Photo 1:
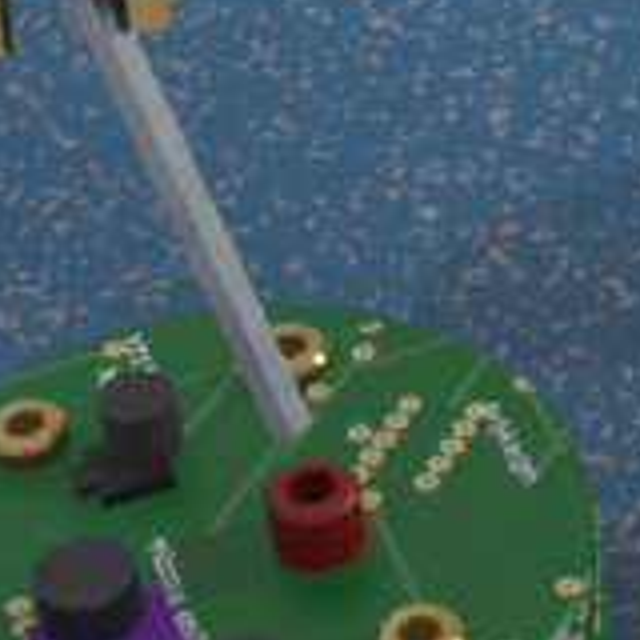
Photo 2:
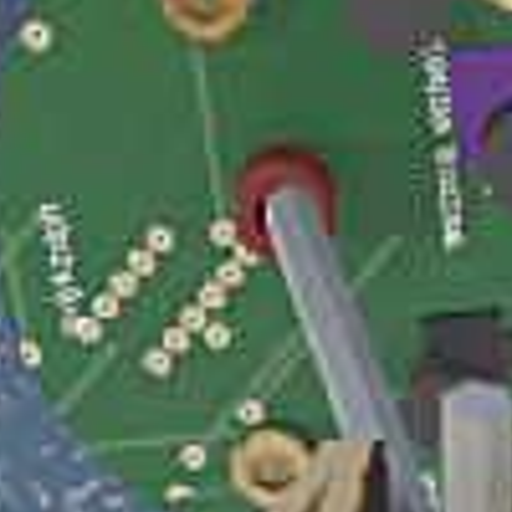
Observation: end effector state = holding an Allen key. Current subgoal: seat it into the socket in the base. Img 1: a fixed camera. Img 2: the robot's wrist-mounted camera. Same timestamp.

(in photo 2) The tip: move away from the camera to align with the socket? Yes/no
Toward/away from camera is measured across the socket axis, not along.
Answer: yes
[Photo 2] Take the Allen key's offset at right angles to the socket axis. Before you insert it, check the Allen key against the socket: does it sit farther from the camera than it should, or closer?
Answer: Closer
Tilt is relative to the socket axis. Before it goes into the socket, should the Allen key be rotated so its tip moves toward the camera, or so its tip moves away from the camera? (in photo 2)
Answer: It should be rotated so its tip moves away from the camera.
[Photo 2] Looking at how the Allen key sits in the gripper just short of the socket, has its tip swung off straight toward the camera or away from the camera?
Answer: Its tip has swung 10° toward the camera.
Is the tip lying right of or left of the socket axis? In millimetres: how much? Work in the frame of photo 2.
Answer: right, 0.3 mm
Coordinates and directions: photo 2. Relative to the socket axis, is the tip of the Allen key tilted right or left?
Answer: left
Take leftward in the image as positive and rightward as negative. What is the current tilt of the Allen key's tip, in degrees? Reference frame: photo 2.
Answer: 14°
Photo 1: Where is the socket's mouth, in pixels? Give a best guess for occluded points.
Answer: [311, 487]
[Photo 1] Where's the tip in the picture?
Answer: [292, 428]
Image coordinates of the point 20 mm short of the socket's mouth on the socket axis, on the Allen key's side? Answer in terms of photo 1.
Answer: [272, 263]
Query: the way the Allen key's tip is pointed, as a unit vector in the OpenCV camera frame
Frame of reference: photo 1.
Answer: [0.34, 0.84, 0.42]
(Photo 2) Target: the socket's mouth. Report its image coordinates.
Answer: [282, 214]
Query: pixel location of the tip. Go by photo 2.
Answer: [287, 205]
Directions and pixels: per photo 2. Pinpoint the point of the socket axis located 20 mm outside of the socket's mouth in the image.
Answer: [267, 315]
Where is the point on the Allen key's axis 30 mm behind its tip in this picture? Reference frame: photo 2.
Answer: [391, 481]
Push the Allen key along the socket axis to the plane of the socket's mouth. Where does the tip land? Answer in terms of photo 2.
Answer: [292, 168]
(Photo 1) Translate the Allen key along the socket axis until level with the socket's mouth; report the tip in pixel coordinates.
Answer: [307, 518]
